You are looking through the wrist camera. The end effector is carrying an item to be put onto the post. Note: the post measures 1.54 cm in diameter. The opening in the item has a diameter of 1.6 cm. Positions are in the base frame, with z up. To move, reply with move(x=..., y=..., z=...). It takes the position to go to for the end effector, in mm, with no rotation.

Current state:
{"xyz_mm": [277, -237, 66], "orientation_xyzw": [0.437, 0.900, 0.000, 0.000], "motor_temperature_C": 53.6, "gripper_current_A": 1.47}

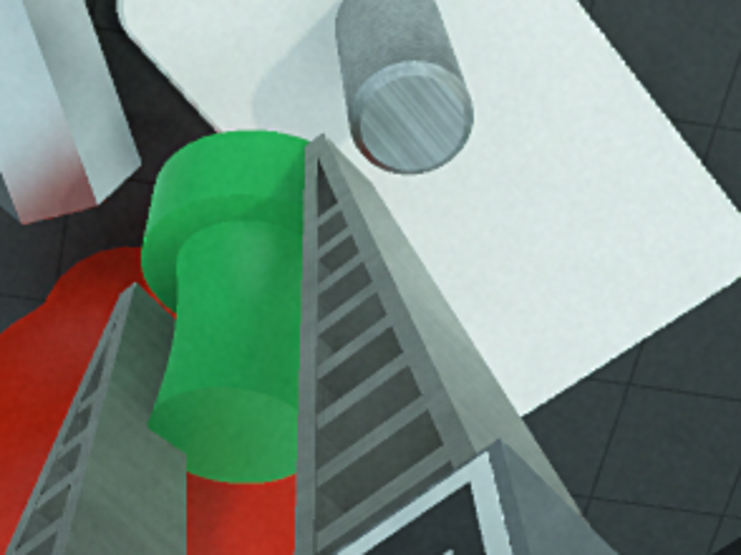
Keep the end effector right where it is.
move(x=277, y=-237, z=66)

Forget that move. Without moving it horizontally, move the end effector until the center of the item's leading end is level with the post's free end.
move(x=277, y=-237, z=61)
